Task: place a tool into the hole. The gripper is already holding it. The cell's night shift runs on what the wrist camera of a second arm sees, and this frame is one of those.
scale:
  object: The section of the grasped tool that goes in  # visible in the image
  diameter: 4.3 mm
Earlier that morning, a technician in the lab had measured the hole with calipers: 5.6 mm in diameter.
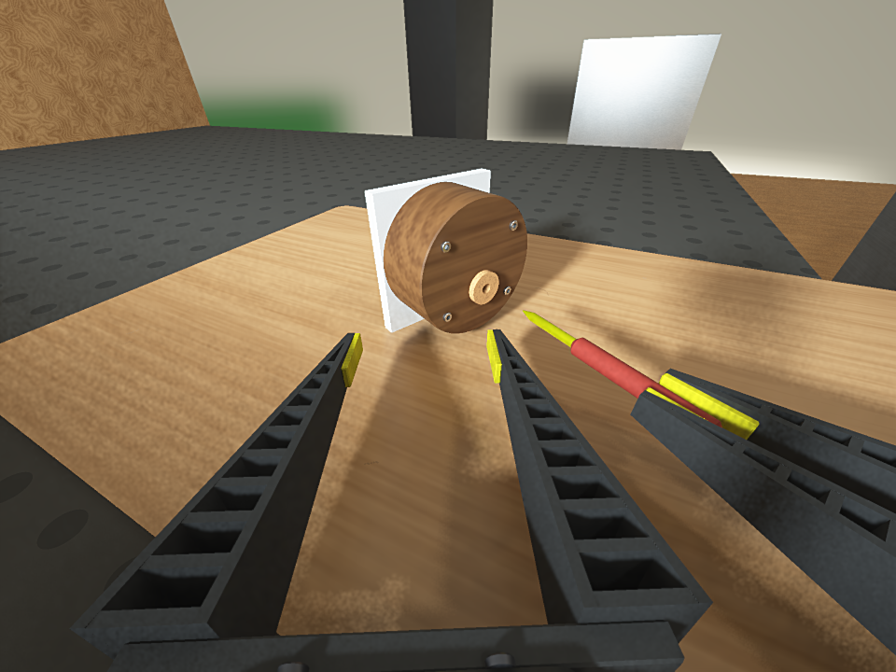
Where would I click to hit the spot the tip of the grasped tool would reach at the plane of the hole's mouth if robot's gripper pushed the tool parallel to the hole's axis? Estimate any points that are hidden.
(484, 289)
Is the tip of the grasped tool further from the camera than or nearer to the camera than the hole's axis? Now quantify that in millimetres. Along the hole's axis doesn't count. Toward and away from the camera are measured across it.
Nearer, 1 mm
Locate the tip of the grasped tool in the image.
(522, 310)
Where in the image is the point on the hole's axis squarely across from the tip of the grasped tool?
(524, 309)
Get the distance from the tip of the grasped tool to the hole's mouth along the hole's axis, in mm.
27 mm
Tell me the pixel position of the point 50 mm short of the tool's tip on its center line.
(613, 368)
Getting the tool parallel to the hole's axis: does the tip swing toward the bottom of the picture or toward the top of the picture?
Down
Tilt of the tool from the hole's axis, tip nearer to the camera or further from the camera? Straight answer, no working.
Further
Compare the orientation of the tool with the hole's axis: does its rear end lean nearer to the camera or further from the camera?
Nearer
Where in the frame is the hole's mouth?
(486, 288)
